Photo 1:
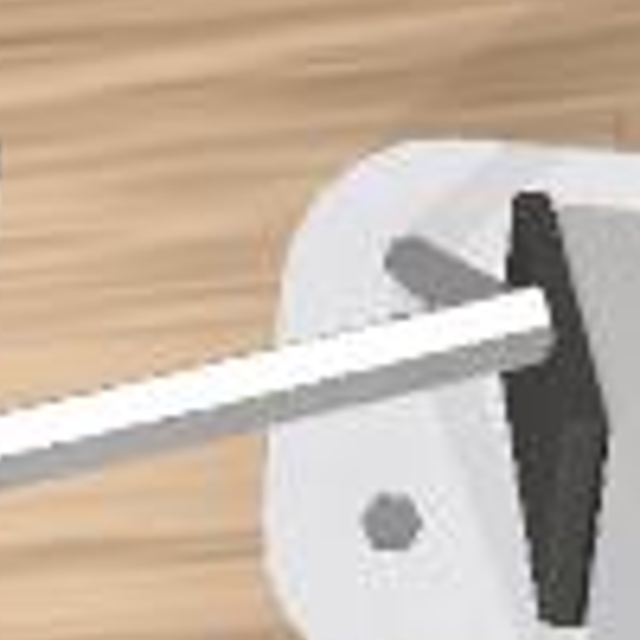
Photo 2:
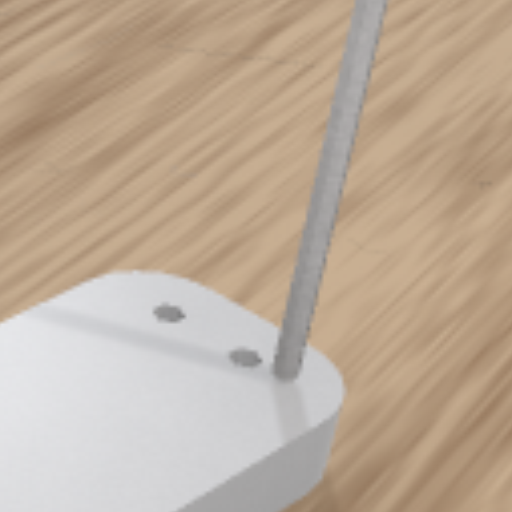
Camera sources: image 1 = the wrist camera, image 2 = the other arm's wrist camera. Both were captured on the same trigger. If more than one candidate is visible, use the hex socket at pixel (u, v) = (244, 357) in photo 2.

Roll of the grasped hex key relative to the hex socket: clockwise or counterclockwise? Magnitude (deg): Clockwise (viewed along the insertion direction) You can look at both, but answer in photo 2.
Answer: Hard to tell from this view: probably between 13° counterclockwise and 44° counterclockwise. I'd look again from closer, or from another side.
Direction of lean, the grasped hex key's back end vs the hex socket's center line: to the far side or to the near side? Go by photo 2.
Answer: Near side
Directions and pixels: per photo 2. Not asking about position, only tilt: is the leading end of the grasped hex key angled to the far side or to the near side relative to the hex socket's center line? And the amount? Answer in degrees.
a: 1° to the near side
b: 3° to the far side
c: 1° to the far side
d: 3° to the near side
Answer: b
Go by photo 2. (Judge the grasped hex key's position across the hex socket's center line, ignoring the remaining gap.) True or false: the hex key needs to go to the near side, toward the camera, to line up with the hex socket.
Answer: False
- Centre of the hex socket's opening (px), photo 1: (405, 342)
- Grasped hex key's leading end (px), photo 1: (407, 258)
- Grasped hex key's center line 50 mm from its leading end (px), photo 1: (460, 297)
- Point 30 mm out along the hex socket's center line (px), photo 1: (404, 393)
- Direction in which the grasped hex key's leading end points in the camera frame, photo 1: [0.02, 0.08, 1.00]
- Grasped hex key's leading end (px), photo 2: (284, 374)
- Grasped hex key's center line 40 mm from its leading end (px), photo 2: (357, 61)
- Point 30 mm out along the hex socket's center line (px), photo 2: (294, 125)
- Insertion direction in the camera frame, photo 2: [-0.07, 0.80, 0.60]
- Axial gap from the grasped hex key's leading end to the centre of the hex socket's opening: 0.6 mm
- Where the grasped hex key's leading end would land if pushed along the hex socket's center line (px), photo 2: (283, 378)
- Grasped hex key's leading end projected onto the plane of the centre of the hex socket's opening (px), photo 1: (407, 258)
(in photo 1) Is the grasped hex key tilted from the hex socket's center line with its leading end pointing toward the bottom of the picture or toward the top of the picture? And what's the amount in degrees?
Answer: Down, 2°
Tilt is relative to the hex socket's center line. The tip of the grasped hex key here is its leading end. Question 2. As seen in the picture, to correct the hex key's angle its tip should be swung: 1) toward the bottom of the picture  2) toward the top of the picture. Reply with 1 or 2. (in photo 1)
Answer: 2
